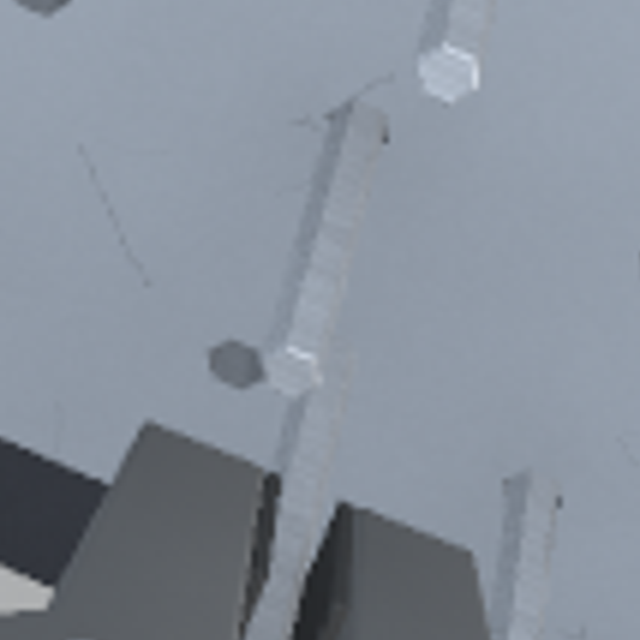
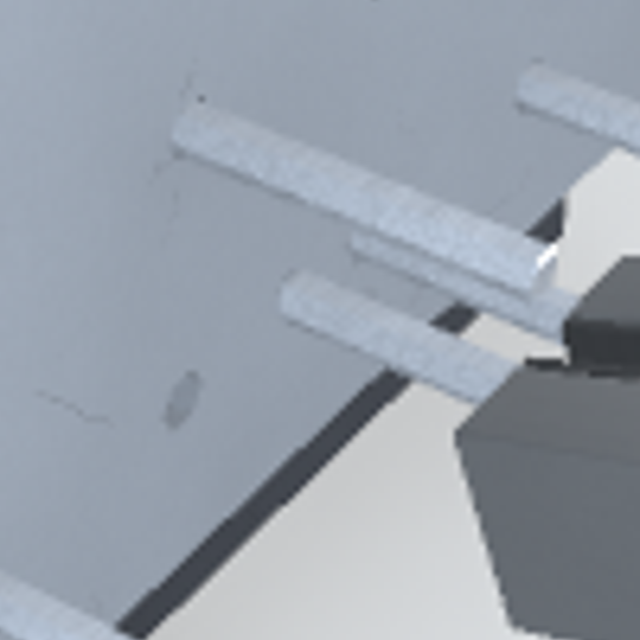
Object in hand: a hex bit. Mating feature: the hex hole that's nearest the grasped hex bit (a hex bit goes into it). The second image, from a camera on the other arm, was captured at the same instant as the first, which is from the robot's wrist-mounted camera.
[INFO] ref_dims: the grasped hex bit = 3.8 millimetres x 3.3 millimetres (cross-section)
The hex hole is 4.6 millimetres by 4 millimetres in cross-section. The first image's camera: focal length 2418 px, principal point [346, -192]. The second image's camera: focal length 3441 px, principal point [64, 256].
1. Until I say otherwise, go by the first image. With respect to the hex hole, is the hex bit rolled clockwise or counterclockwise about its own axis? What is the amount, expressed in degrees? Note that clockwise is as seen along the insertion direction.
Hard to tell from this view: probably between 4° clockwise and 29° counterclockwise. I'd look again from closer, or from another side.
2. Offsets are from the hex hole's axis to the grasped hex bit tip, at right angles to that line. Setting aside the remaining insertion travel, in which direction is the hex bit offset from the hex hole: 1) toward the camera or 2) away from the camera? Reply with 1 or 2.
1
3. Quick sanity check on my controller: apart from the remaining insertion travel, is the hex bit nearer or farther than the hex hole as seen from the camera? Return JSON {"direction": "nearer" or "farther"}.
{"direction": "nearer"}
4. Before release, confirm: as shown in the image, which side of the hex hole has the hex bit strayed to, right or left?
Right
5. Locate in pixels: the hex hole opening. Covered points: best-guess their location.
[236, 364]
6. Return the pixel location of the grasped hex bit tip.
[331, 350]
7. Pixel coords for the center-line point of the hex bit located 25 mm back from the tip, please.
[263, 616]
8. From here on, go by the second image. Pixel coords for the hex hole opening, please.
[182, 401]
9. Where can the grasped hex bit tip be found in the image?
[287, 293]
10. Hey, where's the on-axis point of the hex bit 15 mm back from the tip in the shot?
[481, 378]
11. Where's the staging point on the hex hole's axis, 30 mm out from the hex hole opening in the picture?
[567, 579]
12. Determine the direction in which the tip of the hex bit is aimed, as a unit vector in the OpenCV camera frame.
[-0.81, -0.36, 0.47]
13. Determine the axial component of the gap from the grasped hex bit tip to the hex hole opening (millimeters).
5.0 mm
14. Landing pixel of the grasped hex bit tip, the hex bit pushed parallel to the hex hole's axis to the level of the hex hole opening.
[225, 266]
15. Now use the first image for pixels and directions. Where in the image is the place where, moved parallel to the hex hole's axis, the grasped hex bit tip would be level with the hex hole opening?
[343, 305]
